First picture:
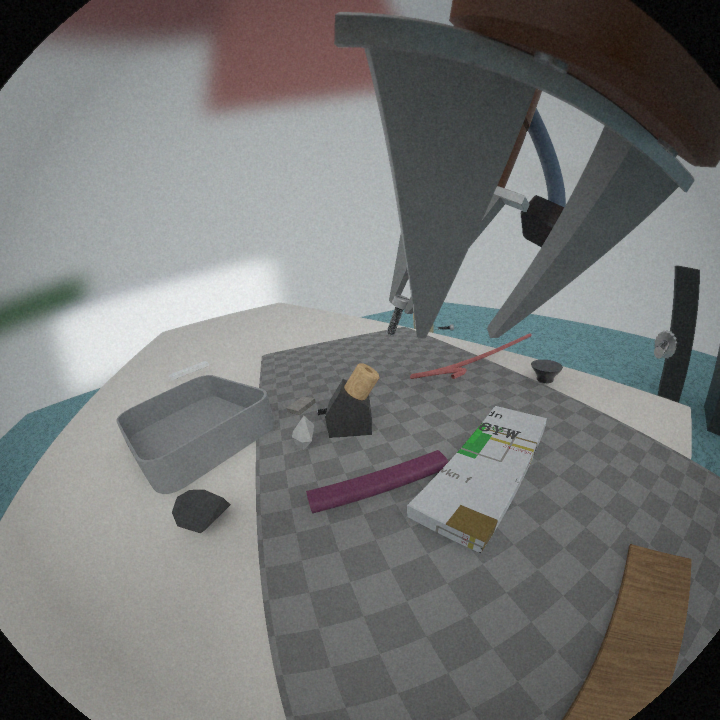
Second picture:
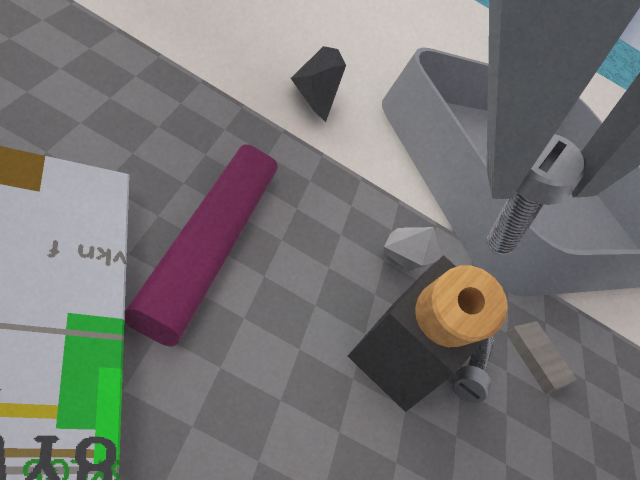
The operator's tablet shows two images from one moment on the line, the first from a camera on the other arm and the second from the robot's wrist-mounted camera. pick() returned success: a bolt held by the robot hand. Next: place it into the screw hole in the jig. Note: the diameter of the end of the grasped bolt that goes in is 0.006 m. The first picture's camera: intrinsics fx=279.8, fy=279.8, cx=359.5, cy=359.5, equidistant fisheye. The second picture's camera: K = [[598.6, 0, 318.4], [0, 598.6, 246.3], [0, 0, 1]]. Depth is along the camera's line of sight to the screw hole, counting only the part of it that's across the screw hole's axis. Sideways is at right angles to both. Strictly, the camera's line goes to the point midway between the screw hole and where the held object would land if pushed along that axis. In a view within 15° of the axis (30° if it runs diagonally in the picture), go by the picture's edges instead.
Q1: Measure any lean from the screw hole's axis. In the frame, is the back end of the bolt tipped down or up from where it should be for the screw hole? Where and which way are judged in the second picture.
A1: up

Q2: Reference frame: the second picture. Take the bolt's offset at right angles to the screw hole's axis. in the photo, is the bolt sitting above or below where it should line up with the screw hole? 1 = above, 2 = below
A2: 1

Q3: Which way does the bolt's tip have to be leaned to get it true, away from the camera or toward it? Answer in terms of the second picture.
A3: Away

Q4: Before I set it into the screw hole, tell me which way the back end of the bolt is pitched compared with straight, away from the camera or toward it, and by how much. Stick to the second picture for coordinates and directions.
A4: Away from the camera by 10°

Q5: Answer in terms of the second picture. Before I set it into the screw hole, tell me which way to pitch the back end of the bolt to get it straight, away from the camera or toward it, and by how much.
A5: Toward the camera by 10°
